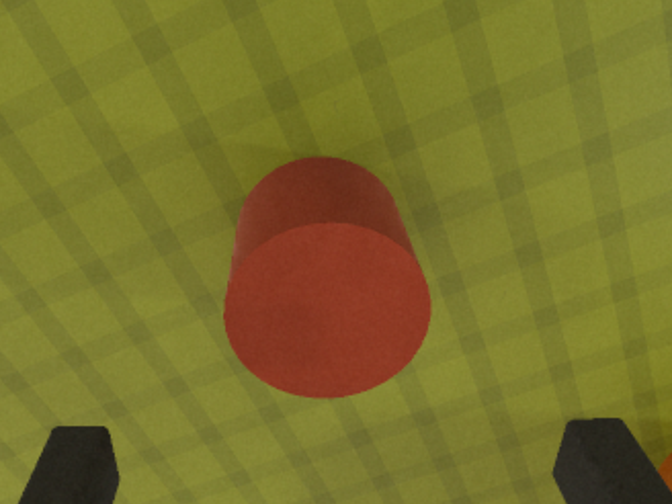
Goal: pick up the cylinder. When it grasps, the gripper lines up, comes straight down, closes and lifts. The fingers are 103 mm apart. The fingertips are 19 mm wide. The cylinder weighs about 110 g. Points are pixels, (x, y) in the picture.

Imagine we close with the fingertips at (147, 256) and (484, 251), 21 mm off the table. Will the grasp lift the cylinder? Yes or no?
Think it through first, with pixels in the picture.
Way in: clear.
The fingers overlap it by 30 mm from their tips.
Width at the pads: 55 mm
Once gripped, the pads press on it head-on.
Weight: about 110 g
Center of mass: (322, 272), 4 mm horizontally from the middle of where it's gripped
The pads can hold that.
Answer: Yes
